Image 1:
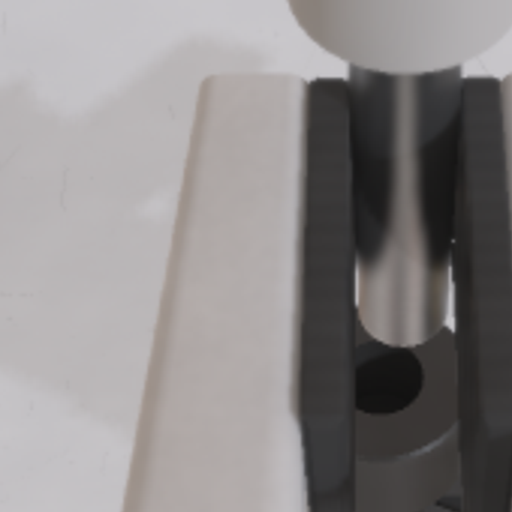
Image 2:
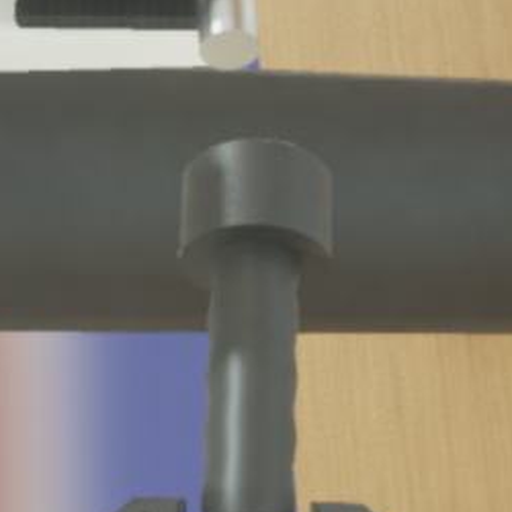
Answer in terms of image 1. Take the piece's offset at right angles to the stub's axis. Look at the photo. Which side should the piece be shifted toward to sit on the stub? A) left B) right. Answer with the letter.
B
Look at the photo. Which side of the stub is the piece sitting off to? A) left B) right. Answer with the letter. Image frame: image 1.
A
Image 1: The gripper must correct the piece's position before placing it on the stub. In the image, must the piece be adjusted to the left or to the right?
To the right
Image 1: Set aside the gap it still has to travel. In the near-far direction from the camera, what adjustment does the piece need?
Move it nearer the camera.
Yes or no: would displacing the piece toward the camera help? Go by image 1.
Yes
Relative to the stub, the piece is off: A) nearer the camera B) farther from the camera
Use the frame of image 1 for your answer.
B
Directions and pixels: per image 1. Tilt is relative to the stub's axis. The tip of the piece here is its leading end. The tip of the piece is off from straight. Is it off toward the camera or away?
away
